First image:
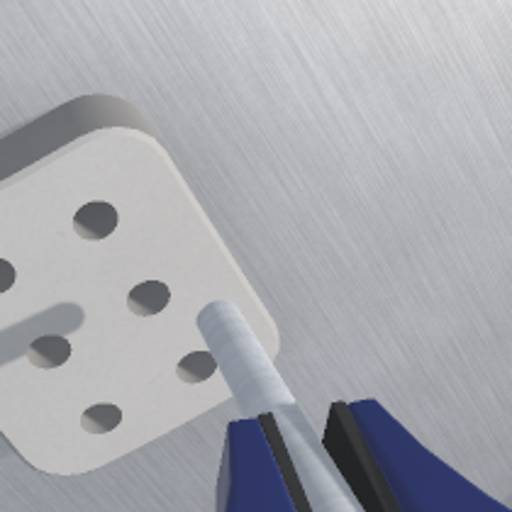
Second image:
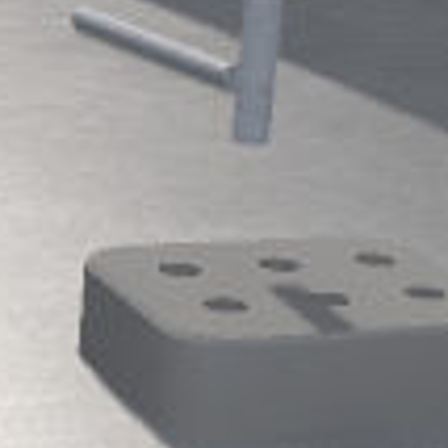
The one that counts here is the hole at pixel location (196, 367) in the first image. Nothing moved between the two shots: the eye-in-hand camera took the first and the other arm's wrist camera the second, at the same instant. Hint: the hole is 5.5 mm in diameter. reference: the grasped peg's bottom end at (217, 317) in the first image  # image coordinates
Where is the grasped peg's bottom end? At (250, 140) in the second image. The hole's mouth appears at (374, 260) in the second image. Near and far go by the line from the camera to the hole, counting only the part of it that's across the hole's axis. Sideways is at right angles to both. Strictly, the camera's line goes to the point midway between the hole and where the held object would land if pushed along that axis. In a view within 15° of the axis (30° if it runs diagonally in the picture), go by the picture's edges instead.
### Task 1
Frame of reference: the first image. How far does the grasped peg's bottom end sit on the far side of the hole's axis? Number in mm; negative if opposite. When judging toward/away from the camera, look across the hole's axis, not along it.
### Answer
-17
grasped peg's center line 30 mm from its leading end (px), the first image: (310, 480)
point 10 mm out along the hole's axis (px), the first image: (217, 409)
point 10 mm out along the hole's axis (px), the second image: (382, 189)
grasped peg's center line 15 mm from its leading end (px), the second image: (261, 28)
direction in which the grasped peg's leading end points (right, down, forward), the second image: [-0.15, 0.95, 0.28]
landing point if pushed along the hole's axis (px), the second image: (239, 250)
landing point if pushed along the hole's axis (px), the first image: (183, 256)
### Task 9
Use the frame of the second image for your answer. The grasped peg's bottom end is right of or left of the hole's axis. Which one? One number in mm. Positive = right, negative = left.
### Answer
-18
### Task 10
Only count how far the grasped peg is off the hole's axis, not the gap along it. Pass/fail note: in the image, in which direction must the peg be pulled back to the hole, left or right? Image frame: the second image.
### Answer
Right
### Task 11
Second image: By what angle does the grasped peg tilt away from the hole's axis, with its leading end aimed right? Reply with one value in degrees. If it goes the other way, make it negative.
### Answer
0
